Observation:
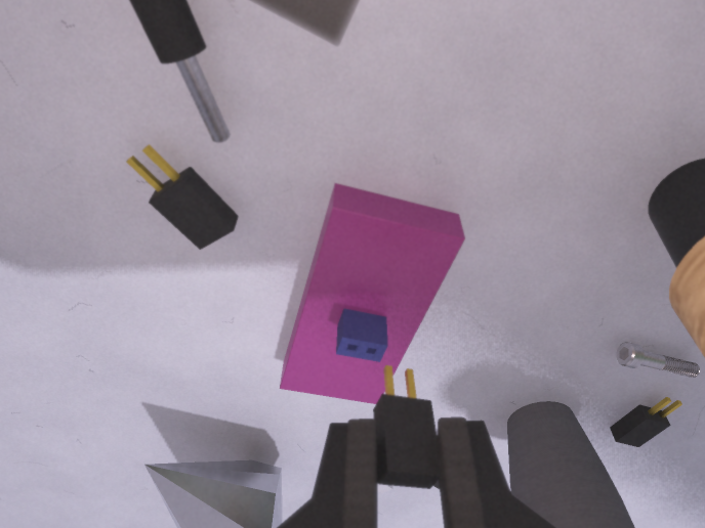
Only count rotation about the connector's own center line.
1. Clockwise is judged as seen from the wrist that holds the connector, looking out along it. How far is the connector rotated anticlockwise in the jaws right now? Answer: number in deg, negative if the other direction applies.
-19.2
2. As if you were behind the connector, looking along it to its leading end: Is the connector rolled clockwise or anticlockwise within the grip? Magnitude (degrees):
19.2° clockwise
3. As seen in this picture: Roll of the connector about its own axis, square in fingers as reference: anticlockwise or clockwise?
Clockwise
